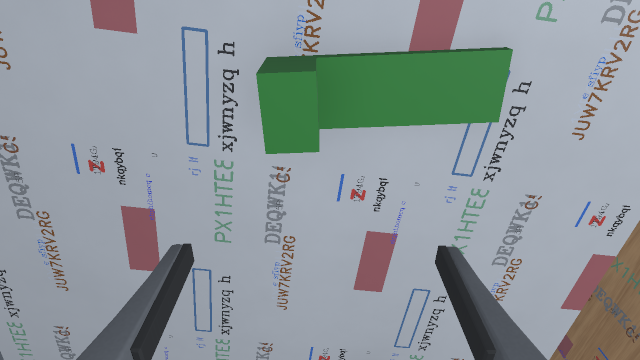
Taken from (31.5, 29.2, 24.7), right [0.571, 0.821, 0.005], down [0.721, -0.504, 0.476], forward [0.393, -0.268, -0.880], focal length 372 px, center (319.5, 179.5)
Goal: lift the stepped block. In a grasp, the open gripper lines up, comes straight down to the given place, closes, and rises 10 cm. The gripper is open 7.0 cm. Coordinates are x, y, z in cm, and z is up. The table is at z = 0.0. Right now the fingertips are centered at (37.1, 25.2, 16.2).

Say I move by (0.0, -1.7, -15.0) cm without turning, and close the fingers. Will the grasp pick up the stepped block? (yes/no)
yes
